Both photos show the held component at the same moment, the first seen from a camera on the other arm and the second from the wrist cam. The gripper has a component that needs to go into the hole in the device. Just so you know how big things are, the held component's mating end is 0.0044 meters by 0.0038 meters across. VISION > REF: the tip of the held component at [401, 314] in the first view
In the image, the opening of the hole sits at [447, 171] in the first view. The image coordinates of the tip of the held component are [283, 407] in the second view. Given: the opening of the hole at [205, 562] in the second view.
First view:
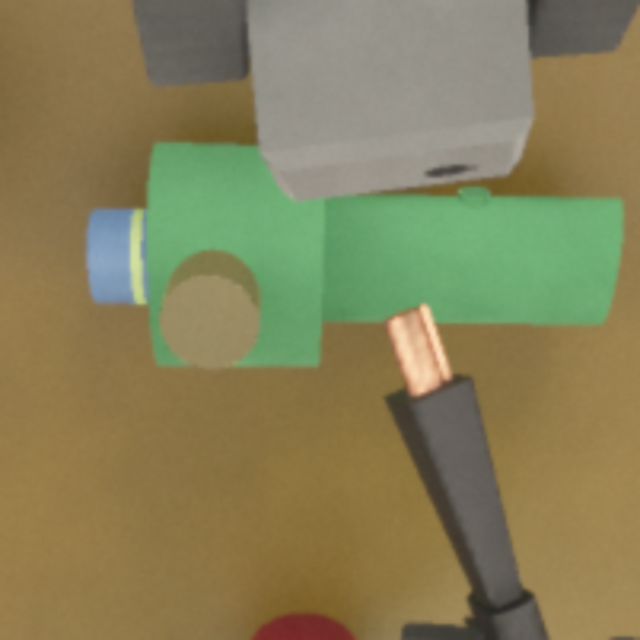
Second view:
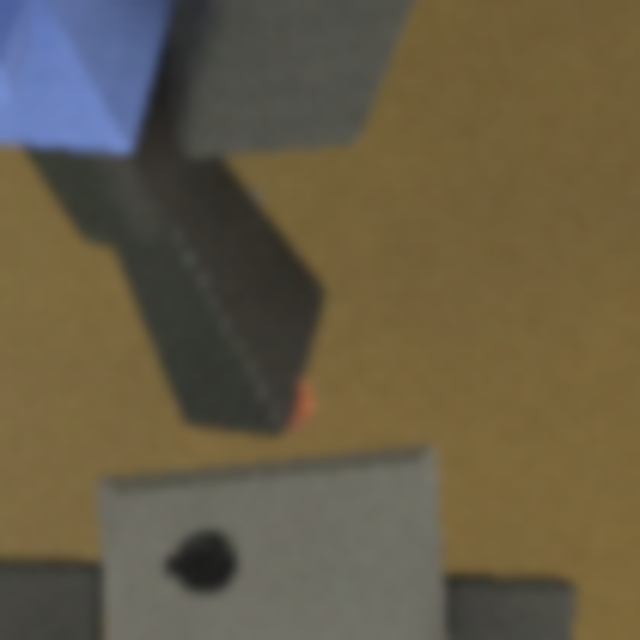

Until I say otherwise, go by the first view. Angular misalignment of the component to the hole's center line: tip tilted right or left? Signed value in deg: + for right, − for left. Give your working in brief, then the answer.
Tip at [401, 314]
30 mm back along its center line: [497, 592]
If it were straight, that would be at [426, 624]
The difference has a component of 74.7 px right
At about 10.06 px/mm, that's 74.7 / 10.06 = 7.4 mm
Its rear end leans asin(7.4 / 30) = 14° that way, so its tip points left
Answer: -14
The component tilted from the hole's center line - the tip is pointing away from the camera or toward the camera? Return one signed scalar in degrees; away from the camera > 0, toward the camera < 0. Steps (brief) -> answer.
If it were straight, the component would be seen about 84° from end-on
It's seen about 97° from end-on
Its rear end leans 97 - 84 = 13° away from the camera, so its tip points toward the camera
Answer: -13
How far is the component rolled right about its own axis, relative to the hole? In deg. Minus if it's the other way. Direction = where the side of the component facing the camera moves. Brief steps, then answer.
Across its tip, its midline runs from [380, 323] to [421, 305]
Matched to the hole, that would run from [379, 322] to [423, 305]
So it's rolled about 18° right
Answer: 18
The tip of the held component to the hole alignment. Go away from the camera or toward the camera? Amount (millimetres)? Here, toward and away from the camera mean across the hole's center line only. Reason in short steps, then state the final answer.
Tip at [401, 314], hole at [447, 171]
Gap along the axis ≈ 11.1 mm
Pushed straight in, it lands at [391, 194]
Its miss has a component of 15.7 px away from the camera
Scale that way ≈ 2.23 px/mm
Offset = 15.7 / 2.23 = 7.0 mm
Answer: toward, 7.0 mm
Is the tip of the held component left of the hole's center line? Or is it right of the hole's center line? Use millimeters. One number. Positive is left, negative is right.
5.1
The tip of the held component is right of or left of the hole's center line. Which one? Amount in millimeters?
left, 5.1 mm
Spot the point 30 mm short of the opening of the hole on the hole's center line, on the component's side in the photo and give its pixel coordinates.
[472, 511]
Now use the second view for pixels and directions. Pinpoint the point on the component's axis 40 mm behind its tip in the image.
[76, 46]
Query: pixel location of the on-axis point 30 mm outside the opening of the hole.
[208, 478]
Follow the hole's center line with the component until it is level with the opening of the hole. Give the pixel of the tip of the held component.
[277, 443]
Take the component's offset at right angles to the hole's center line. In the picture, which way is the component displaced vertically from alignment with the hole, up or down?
Up
